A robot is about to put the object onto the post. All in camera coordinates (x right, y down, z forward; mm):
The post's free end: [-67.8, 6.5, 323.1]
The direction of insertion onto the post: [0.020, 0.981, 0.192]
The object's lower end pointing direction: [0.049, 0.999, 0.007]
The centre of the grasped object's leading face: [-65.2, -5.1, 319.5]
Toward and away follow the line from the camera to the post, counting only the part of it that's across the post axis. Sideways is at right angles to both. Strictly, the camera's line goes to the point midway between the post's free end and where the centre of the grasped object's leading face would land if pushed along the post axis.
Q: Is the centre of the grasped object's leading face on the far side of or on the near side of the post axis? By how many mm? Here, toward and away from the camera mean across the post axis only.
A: Near side, 2 mm
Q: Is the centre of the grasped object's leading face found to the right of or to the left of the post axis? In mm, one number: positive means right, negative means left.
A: 3
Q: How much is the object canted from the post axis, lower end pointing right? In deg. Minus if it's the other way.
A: -0.6
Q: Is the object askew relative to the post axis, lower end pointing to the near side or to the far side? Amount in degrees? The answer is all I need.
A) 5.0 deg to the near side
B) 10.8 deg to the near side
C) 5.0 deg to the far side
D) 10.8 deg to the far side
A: B
